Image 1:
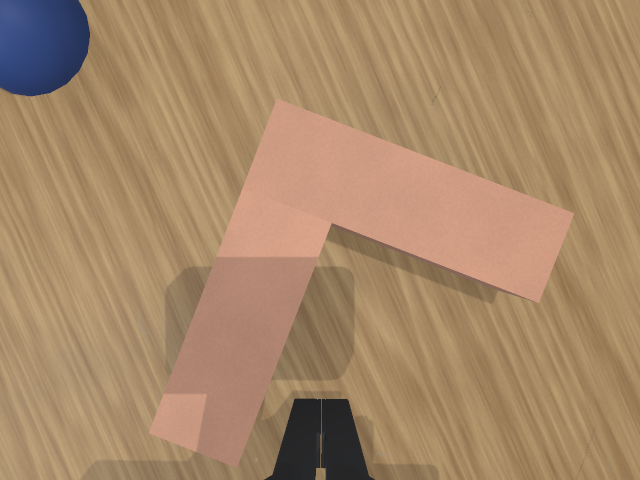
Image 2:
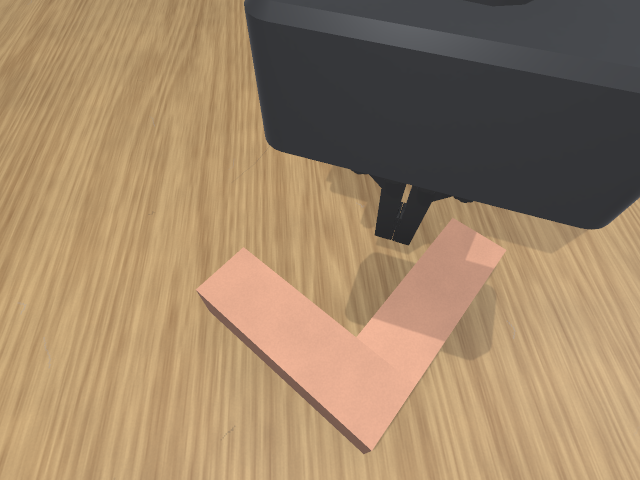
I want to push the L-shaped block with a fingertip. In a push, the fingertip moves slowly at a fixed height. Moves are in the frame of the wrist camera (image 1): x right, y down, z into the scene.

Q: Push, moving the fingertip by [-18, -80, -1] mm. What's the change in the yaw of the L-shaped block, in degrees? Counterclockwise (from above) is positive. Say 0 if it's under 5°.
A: -44

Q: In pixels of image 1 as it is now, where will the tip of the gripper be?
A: [265, 168]

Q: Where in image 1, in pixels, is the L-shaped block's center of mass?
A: [330, 256]

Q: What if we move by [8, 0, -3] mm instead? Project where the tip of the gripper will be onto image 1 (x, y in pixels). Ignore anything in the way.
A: [344, 417]
